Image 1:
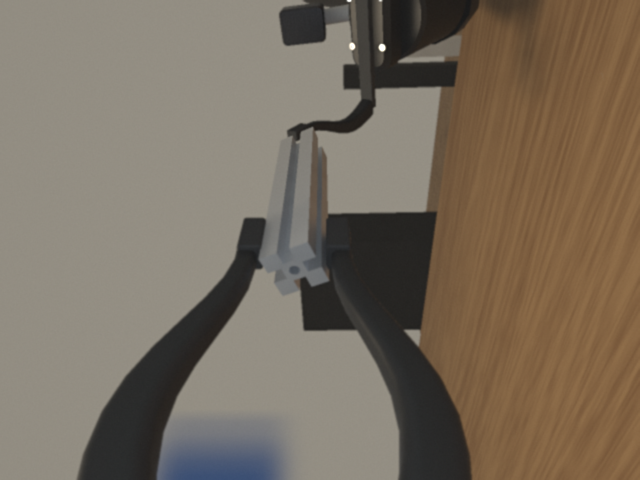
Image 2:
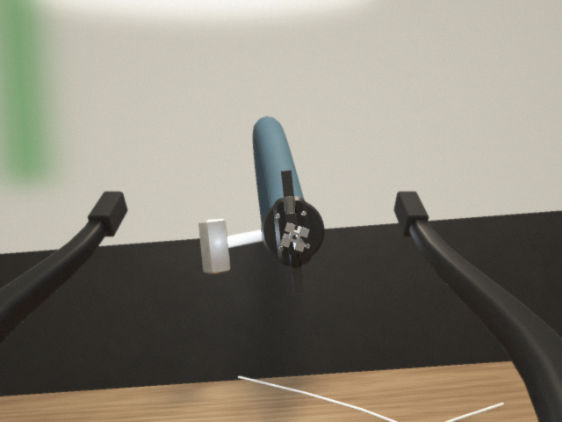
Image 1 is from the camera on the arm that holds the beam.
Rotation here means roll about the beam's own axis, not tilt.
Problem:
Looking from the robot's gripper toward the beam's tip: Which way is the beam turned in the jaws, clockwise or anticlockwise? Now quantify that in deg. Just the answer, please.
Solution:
Anticlockwise, 23 degrees

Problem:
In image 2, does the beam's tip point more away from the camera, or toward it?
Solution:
Toward

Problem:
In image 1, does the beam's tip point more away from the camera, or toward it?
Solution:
Away
